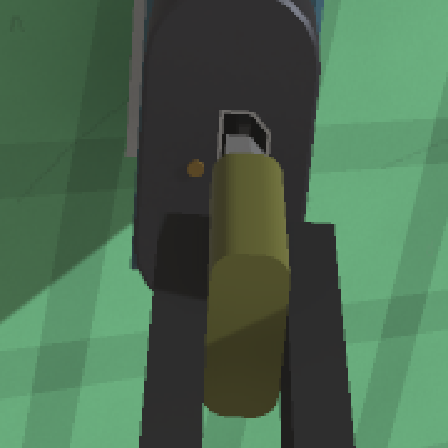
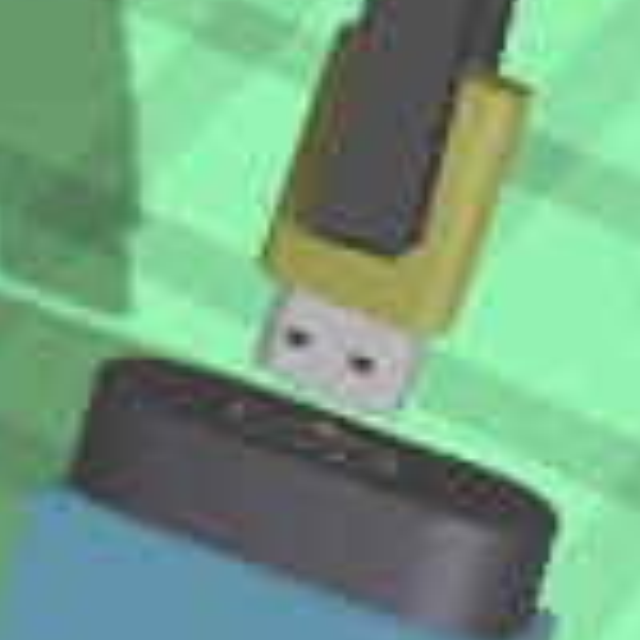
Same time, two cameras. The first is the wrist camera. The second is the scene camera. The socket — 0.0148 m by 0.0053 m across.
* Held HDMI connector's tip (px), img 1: (241, 190)
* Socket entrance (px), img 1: (241, 171)
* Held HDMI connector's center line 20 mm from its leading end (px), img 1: (243, 274)
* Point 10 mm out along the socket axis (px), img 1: (241, 211)
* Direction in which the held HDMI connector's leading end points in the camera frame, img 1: [-0.01, -0.37, 0.93]
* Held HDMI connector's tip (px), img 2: (321, 390)
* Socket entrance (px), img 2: (308, 438)
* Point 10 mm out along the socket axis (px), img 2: (338, 337)
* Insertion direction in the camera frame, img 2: [-0.22, 0.95, 0.23]
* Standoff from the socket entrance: 4.8 mm
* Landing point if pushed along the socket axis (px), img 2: (307, 438)
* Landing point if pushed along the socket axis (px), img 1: (241, 171)

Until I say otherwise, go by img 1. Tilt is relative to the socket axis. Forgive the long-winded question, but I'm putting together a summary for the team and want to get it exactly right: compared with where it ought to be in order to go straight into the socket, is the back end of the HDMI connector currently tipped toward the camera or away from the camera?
Toward

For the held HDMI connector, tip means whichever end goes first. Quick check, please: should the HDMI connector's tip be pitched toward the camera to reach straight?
Yes
